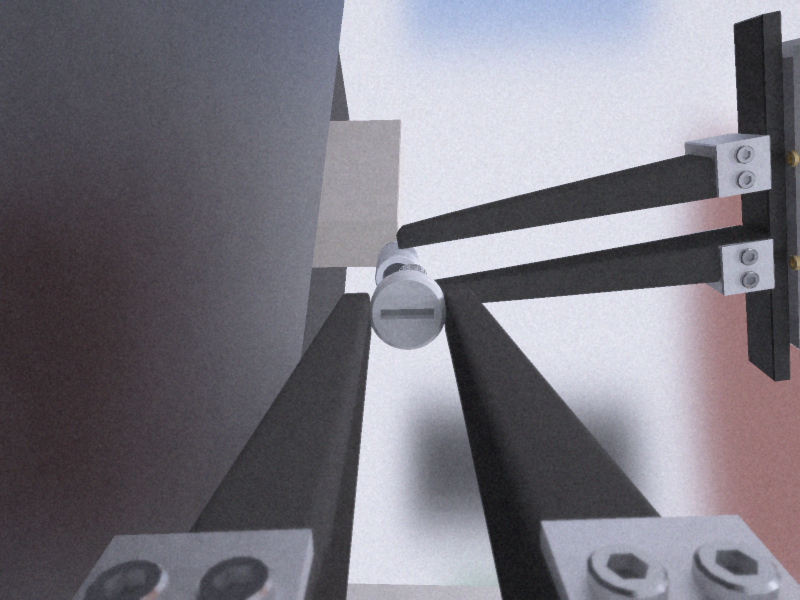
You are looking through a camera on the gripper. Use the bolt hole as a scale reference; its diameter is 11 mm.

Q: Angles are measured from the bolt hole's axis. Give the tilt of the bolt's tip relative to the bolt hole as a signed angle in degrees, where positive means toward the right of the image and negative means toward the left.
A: +3°
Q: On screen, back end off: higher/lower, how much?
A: Higher, 2°
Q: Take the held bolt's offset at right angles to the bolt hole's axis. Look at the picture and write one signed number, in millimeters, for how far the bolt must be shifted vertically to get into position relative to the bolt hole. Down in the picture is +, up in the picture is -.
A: +6 mm
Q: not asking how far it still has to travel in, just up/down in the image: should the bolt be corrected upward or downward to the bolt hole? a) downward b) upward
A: a
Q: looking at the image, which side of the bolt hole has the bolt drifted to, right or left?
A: right
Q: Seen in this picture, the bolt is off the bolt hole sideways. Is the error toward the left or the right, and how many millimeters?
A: Toward the right, 4 mm
